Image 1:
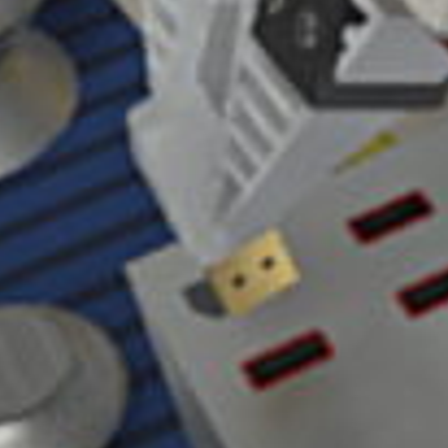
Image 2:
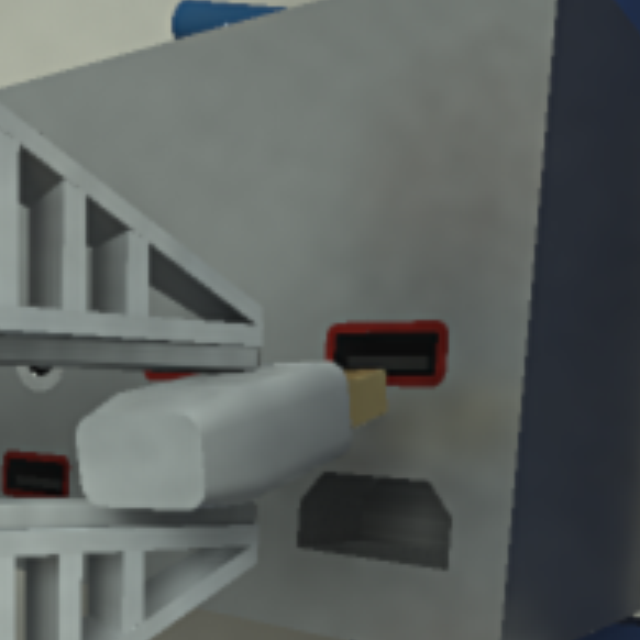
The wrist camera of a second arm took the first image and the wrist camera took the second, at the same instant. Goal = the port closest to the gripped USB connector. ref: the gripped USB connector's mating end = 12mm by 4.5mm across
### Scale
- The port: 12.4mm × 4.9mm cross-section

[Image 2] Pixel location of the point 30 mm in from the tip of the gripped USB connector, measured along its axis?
(180, 446)

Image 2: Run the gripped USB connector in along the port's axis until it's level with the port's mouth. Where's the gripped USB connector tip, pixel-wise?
(380, 399)

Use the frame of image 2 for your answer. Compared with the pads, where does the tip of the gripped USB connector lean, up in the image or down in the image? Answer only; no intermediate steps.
Up

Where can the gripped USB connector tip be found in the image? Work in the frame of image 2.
(330, 393)

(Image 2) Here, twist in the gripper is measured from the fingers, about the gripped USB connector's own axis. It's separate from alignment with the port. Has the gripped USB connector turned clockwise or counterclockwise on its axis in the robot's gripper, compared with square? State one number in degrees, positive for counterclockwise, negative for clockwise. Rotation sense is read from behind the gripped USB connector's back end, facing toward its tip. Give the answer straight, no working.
1

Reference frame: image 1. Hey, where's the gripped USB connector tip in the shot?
(261, 292)

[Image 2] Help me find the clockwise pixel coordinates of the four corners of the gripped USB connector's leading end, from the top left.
(275, 374), (385, 368), (388, 413), (278, 416)

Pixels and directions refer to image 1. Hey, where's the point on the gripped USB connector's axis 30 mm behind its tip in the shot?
(184, 139)

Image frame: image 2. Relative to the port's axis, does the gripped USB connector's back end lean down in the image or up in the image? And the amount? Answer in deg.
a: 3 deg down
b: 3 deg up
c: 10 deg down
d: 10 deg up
c

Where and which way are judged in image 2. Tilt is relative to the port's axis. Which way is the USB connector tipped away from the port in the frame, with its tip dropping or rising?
rising

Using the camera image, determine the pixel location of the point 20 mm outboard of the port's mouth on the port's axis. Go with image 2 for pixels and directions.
(288, 335)

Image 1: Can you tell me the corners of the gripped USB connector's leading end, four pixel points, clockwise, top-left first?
(222, 305), (288, 264), (300, 278), (234, 319)

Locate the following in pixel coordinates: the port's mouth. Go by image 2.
(383, 354)

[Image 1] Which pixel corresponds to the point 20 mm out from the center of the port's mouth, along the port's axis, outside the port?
(264, 275)

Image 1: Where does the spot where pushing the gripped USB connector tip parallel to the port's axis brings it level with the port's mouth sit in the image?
(274, 338)

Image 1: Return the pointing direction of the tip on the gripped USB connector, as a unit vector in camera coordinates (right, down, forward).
[0.30, 0.61, 0.74]

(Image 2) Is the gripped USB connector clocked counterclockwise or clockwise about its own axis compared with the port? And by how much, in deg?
Counterclockwise, 4 deg

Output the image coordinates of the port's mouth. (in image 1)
(287, 359)

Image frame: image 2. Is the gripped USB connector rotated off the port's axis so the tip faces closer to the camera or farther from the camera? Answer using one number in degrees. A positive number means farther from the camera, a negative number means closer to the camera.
8

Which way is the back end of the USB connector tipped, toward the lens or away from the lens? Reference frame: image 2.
Toward the lens

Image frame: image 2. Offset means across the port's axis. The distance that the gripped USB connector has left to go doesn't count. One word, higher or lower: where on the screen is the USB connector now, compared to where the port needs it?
lower

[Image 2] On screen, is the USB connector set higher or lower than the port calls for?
lower

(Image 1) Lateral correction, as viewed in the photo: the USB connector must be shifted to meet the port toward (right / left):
Right

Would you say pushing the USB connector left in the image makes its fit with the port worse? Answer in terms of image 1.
Yes
